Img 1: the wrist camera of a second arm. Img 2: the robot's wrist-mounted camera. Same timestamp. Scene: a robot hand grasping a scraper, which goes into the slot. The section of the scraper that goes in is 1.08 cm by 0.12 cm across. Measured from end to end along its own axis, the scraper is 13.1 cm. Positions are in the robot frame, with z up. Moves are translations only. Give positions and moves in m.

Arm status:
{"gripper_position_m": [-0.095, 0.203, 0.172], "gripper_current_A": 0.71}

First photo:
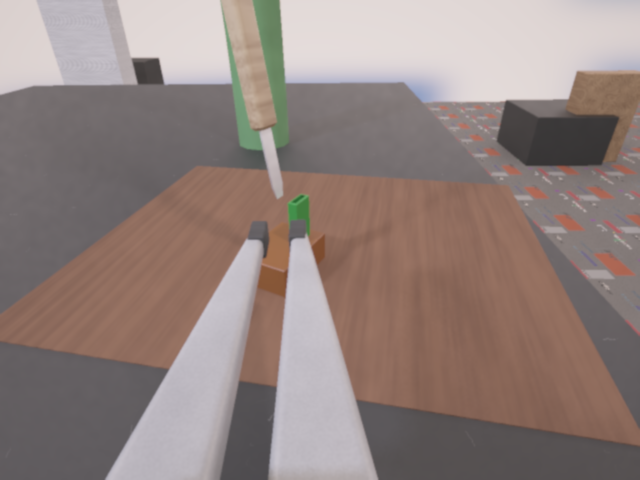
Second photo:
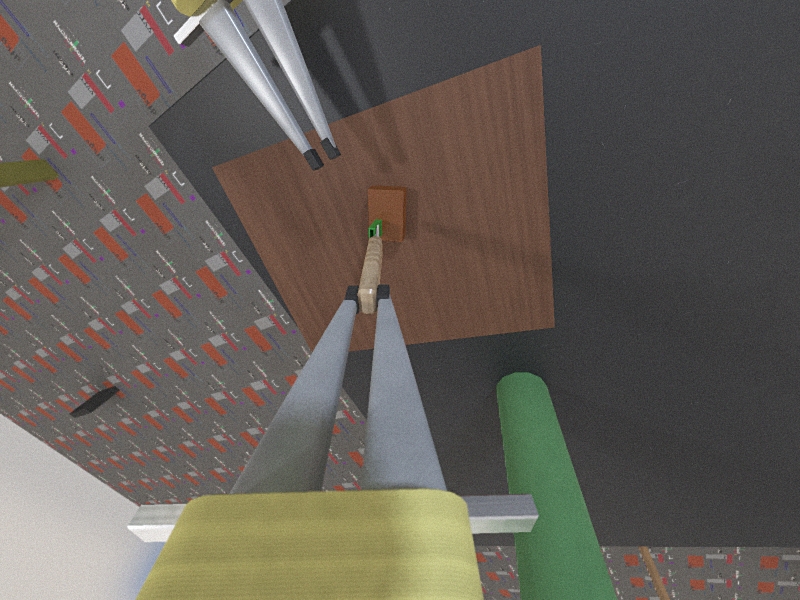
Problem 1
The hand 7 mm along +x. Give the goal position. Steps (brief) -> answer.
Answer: Now at [-0.095, 0.203, 0.172]
Move by [0.007, 0.000, 0.000]
x: -0.095 + 0.007 = -0.088
y: 0.203 + 0.000 = 0.203
z: 0.172 + 0.000 = 0.172
=> [-0.088, 0.203, 0.172]
